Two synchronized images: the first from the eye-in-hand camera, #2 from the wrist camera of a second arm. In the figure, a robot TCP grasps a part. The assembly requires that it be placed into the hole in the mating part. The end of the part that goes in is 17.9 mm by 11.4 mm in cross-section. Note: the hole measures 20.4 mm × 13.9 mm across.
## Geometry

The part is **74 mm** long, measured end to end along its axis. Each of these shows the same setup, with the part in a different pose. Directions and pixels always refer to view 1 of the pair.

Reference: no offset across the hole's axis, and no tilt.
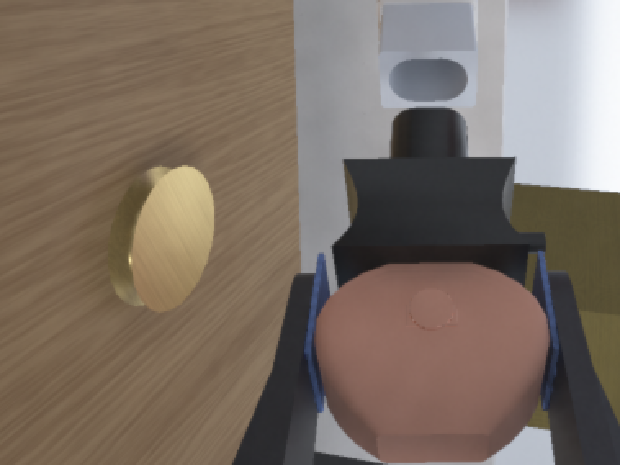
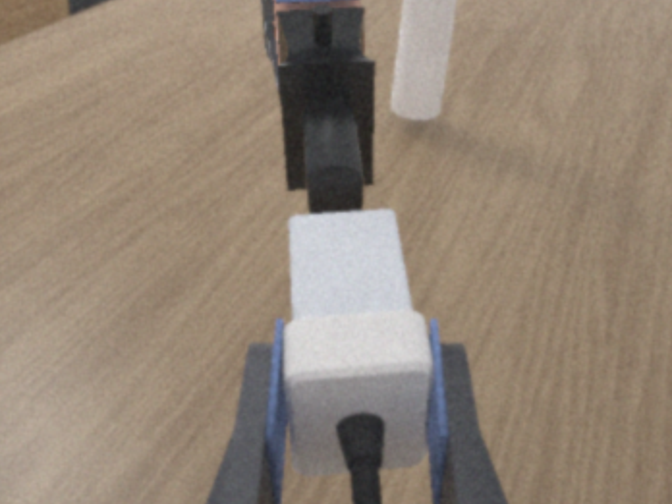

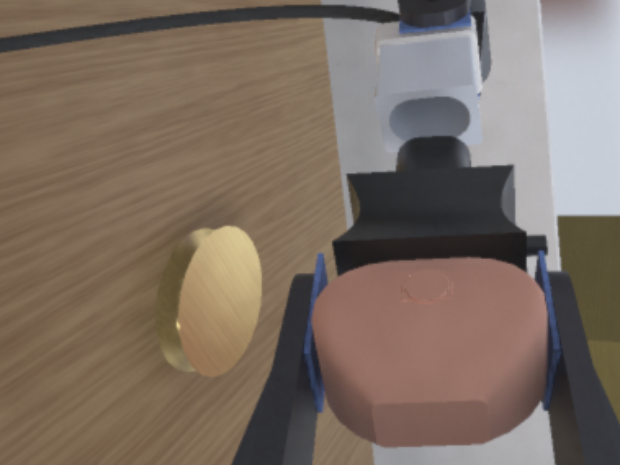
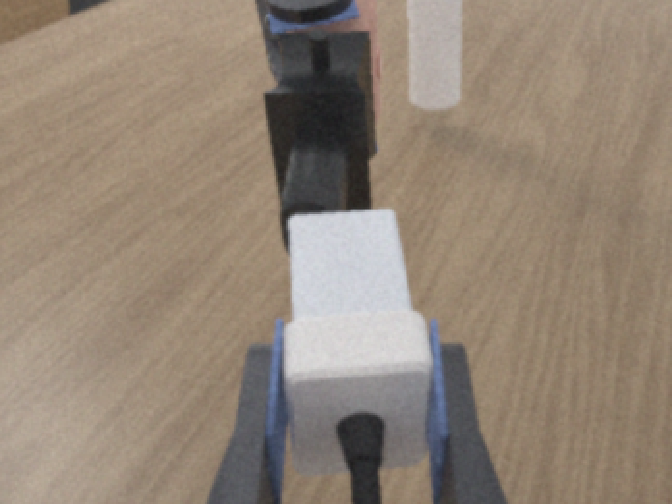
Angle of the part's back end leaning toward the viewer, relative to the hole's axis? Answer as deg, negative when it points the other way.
9
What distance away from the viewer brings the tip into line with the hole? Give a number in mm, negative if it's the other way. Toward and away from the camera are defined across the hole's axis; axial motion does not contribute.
-6
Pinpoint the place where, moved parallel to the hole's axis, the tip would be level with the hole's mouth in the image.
[433, 137]
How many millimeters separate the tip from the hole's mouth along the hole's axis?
7 mm
